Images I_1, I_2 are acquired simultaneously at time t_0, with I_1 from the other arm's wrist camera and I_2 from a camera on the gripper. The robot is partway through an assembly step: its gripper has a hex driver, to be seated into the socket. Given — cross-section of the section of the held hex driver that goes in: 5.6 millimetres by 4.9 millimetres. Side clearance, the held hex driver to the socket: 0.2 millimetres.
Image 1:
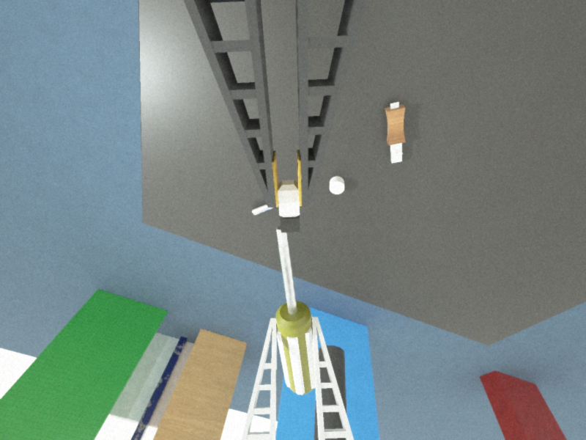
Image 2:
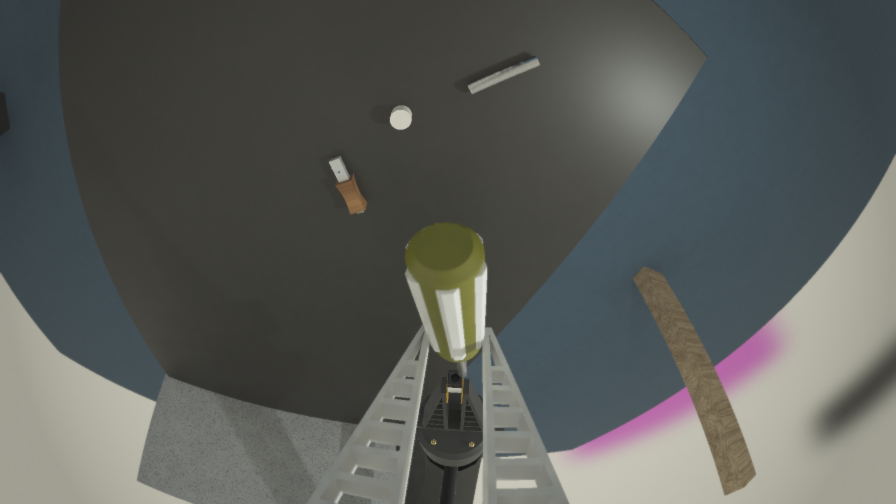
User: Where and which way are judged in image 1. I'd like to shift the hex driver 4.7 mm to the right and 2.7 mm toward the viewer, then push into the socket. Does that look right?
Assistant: No. Tilt the hex driver's back end 3° to the left, pivoting on its tip. Then make that move, and push it straight in.
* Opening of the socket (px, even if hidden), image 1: x=290, y=227
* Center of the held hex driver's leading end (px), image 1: x=281, y=227
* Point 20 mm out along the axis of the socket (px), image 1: x=292, y=259
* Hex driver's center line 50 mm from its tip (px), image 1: x=291, y=299
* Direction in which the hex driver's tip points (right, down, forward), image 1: [-0.10, -0.89, -0.45]
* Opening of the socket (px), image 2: x=455, y=377
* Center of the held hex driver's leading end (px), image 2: x=463, y=373
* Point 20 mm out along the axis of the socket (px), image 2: x=455, y=368
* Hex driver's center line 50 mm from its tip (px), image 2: x=459, y=348
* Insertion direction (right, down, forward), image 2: [0.02, 0.61, 0.79]
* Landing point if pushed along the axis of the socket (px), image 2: x=462, y=374
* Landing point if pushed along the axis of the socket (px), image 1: x=281, y=225
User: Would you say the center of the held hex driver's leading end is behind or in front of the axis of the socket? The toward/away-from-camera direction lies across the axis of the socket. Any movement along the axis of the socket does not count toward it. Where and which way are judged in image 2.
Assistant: Behind
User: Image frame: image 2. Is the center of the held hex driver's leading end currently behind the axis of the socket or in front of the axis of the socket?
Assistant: Behind
